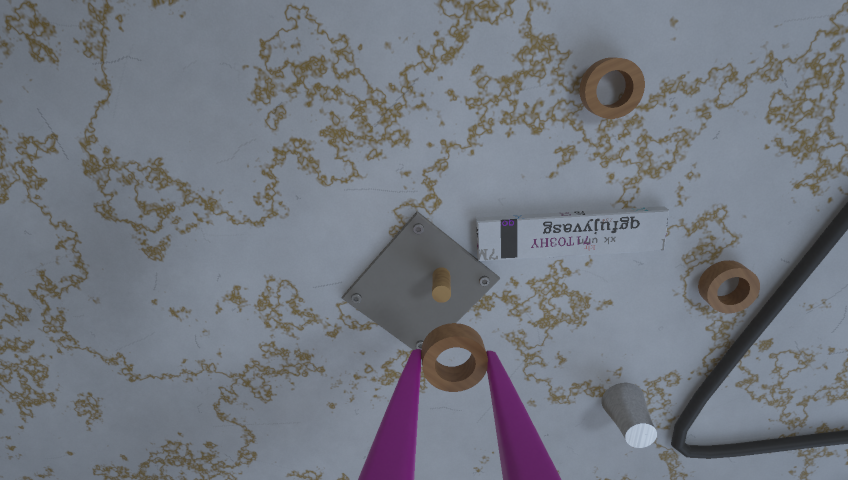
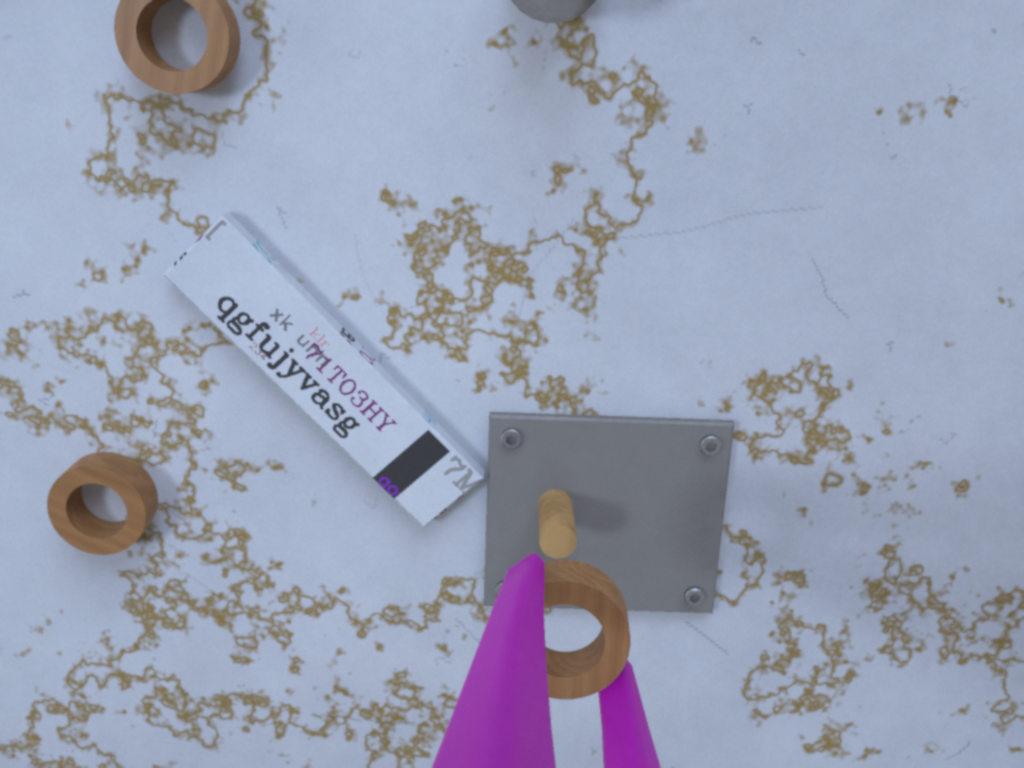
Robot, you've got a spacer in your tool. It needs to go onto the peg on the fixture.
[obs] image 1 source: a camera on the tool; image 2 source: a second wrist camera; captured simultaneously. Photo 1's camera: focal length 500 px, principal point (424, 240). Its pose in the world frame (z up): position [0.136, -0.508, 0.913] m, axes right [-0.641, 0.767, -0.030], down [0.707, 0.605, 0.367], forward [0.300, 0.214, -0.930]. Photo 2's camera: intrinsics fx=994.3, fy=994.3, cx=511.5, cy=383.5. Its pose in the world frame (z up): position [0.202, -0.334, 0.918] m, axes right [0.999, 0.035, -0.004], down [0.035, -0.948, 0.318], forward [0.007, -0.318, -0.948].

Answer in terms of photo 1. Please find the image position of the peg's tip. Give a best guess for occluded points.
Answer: (441, 294)
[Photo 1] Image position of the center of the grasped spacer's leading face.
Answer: (452, 350)
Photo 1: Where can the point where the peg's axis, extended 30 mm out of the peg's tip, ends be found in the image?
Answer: (441, 330)
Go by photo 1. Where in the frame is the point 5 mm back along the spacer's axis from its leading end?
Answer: (454, 357)
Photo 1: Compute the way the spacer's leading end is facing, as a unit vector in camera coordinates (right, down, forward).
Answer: [-0.05, -0.37, 0.93]
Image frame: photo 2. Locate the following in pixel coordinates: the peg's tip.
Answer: (558, 541)
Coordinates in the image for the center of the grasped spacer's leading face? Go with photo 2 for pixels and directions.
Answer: (564, 616)
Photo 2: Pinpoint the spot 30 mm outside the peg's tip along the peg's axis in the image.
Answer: (564, 612)
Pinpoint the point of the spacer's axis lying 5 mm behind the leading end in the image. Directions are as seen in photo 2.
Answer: (564, 629)
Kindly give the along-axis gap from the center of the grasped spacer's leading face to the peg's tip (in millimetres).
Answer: 39.5
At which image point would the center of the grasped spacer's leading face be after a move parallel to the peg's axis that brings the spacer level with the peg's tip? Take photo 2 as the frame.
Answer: (556, 522)
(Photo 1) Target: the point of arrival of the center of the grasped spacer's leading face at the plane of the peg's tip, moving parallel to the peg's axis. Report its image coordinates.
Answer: (450, 299)
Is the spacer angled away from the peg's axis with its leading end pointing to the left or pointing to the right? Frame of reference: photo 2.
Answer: Right
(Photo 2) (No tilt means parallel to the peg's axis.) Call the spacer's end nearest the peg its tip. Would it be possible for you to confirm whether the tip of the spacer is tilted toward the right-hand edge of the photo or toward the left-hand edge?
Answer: It is tilted toward the right-hand edge.
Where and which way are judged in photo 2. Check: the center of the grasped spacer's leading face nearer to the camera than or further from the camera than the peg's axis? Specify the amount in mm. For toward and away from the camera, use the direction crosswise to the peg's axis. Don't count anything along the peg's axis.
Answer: 4.9 mm nearer
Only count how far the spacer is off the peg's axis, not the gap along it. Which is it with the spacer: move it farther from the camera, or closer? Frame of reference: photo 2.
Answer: Move it farther from the camera, 4.9 mm.
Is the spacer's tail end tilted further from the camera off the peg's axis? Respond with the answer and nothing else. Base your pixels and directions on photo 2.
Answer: No
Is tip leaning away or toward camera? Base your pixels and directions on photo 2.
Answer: away
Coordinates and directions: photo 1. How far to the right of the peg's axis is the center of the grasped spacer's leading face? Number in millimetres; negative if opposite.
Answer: 4.0
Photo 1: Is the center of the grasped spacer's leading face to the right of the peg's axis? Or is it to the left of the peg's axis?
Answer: Right
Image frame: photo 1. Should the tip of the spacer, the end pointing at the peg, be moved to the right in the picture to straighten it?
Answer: Yes
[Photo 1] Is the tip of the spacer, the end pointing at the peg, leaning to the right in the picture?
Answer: No
